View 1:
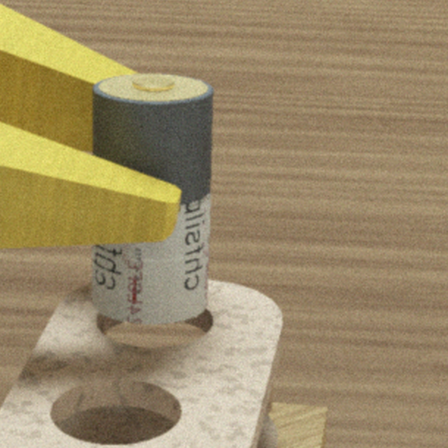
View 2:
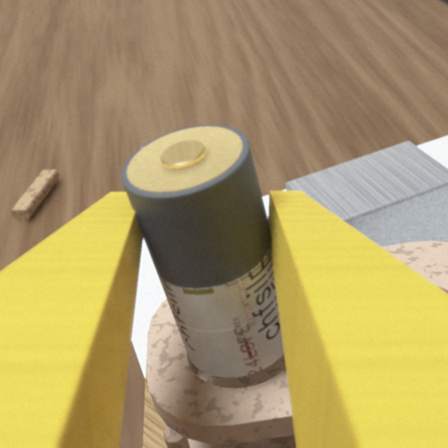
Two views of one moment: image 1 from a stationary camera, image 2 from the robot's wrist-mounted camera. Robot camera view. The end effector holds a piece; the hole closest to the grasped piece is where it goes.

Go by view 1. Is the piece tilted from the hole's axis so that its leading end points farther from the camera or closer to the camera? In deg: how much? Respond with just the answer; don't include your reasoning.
closer, 4 degrees
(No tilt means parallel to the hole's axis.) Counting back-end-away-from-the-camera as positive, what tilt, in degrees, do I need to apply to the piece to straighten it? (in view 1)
-4 degrees
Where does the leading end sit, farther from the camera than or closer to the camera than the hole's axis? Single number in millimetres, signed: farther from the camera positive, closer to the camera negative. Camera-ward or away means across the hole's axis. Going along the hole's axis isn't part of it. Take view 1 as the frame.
-0.1
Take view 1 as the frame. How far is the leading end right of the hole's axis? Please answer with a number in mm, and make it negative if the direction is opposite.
-1.1
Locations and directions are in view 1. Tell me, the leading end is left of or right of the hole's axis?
left
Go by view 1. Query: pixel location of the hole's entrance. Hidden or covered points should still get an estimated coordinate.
[154, 320]
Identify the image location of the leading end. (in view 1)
[150, 303]
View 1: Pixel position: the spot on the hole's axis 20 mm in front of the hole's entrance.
[155, 238]
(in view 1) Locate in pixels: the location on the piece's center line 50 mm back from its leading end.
[153, 86]
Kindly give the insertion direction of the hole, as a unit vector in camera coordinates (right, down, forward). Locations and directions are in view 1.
[-0.03, 0.94, 0.35]
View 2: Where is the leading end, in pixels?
[239, 335]
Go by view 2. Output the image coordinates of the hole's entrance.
[240, 345]
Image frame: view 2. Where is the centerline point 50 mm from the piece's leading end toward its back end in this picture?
[184, 157]
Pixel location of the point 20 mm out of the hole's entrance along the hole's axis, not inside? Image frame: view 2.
[227, 282]
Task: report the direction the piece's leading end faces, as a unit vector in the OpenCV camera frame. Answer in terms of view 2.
[0.24, 0.79, 0.56]
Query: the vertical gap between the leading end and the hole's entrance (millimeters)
4.2 mm
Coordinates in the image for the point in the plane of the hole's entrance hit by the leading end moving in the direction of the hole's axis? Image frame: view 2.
[242, 348]
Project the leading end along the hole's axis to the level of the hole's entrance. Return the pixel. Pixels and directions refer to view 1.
[149, 320]
